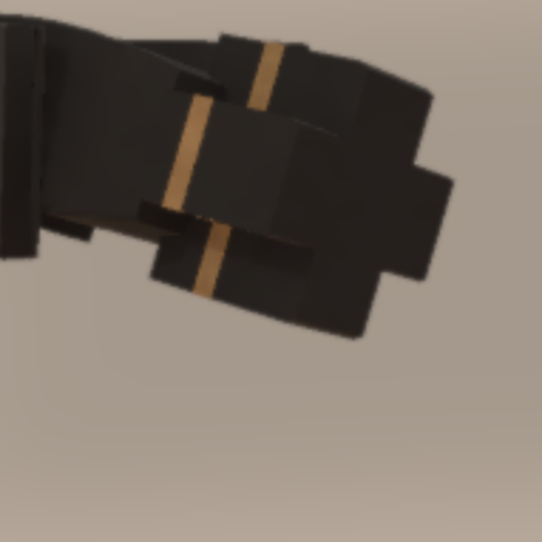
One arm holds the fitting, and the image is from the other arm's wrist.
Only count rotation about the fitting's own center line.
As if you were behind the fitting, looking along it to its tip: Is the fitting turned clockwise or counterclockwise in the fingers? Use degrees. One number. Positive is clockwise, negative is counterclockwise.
-13
